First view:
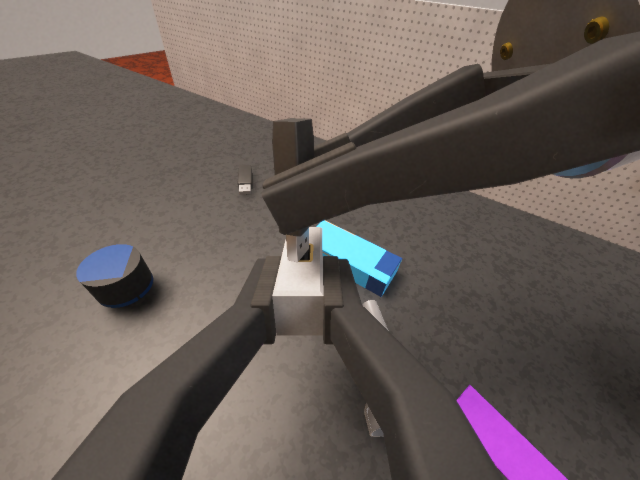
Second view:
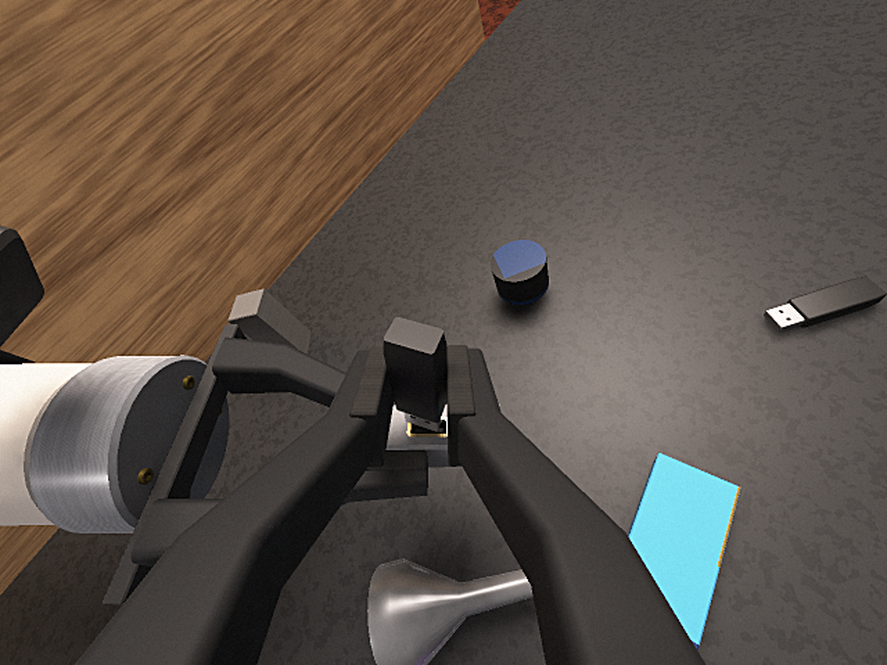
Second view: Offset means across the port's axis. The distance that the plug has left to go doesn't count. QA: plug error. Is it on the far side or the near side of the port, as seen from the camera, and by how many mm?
Far side, 2 mm

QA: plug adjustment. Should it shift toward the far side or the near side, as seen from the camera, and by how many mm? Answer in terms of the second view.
Near side, 2 mm

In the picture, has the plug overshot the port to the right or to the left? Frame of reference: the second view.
It has overshot to the left.

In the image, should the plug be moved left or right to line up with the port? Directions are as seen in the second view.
Right

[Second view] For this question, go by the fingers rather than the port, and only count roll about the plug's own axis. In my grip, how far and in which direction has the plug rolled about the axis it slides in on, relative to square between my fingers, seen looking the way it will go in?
20.1° clockwise

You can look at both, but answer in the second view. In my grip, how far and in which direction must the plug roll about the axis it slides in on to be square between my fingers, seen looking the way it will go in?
20.1° counterclockwise

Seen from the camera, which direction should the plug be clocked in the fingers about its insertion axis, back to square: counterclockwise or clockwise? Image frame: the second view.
counterclockwise

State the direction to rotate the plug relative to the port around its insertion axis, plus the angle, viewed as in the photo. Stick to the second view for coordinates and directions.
counterclockwise, 20.1°

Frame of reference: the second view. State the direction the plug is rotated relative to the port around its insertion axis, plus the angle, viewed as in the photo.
clockwise, 20.1°

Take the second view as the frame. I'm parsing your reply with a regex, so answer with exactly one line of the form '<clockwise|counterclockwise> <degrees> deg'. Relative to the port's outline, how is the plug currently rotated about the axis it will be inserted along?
clockwise 20.1 deg
